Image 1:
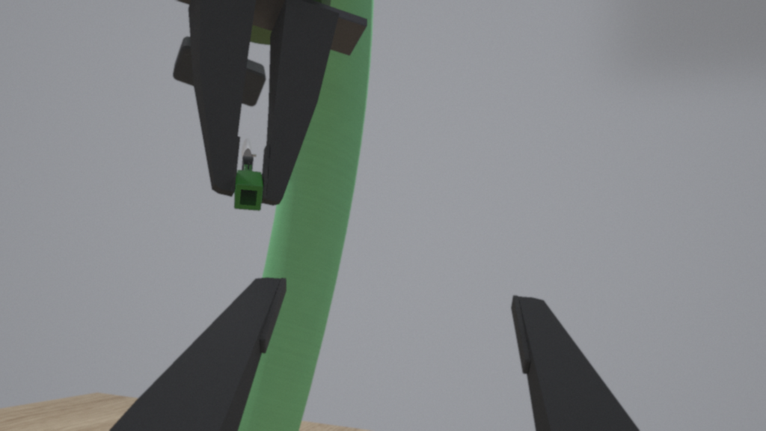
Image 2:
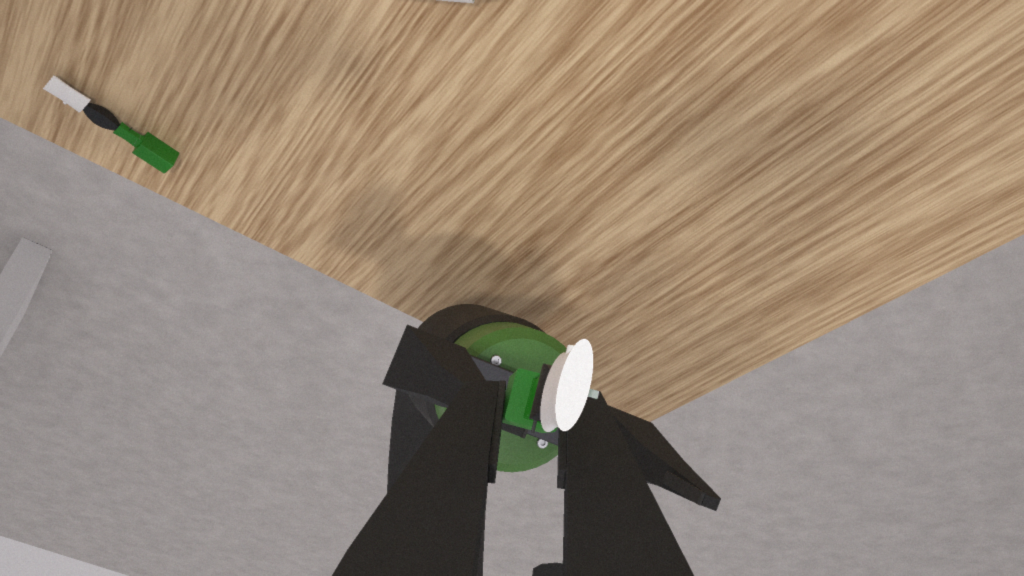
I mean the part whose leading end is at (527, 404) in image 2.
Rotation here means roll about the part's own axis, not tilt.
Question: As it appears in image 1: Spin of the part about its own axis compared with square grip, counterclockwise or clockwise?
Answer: counterclockwise
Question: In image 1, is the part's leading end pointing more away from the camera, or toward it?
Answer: toward
